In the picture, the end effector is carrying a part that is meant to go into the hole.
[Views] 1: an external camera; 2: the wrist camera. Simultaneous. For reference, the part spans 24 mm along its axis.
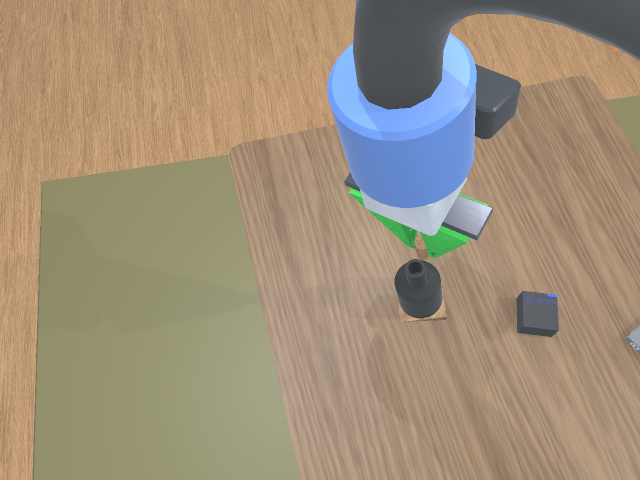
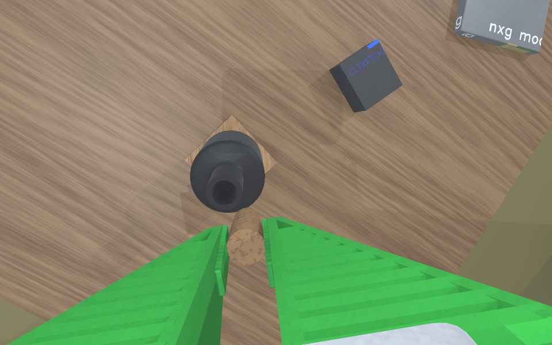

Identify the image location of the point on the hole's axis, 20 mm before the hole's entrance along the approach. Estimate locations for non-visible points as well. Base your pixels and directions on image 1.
[413, 258]
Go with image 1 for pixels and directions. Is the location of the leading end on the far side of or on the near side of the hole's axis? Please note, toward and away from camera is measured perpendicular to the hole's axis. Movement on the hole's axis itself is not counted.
near side
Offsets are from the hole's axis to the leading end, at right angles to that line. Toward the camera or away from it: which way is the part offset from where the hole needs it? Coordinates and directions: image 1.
Toward
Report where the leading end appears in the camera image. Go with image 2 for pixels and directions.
[246, 220]
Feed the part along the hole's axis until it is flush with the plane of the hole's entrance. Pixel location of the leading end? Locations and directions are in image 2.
[247, 190]
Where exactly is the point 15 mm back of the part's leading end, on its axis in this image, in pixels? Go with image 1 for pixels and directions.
[422, 247]
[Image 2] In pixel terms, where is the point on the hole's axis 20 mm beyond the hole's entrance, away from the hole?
[221, 206]
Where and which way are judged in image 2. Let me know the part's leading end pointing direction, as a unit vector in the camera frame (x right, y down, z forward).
[-0.06, -0.24, 0.97]
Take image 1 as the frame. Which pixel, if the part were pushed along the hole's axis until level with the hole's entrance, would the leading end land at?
[426, 274]
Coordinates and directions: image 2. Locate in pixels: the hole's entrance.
[224, 192]
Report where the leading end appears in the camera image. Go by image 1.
[423, 255]
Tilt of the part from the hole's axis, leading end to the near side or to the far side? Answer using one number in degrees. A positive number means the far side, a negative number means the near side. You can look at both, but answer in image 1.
0
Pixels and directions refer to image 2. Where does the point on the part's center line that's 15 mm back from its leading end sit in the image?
[246, 236]
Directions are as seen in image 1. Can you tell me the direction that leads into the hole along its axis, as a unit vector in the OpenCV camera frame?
[0.21, 0.43, 0.88]
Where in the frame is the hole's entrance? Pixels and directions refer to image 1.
[415, 268]
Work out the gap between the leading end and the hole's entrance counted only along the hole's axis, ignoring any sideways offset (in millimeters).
40.1
